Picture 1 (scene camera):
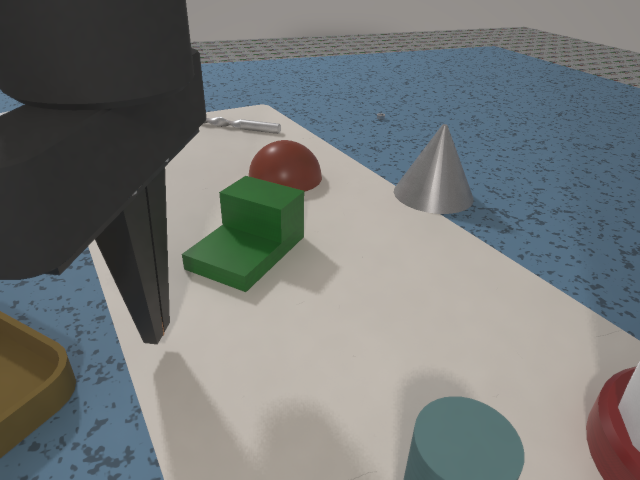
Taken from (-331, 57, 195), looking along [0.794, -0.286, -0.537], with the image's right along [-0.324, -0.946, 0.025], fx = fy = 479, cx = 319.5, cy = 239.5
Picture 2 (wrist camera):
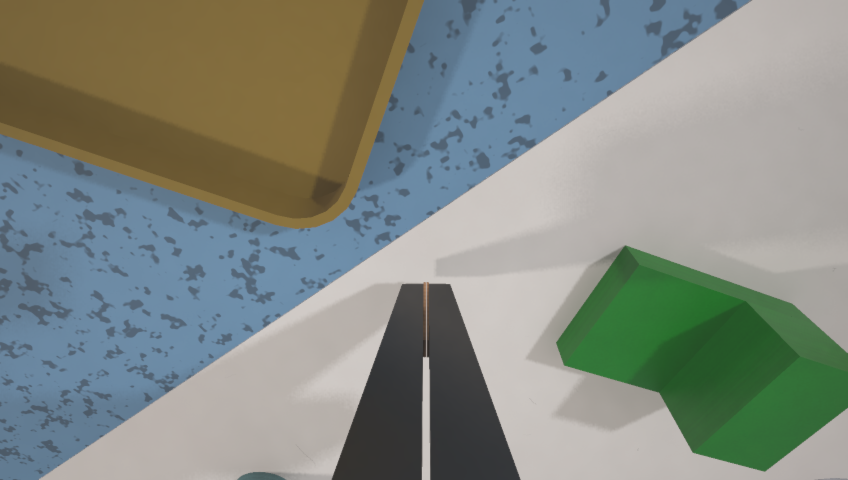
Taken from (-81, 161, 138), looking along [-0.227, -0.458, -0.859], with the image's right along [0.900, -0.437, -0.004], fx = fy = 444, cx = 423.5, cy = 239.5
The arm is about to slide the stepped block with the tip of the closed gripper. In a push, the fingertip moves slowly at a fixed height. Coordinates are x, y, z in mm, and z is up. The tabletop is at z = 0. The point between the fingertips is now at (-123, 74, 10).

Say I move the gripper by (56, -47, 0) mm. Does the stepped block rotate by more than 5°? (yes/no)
no
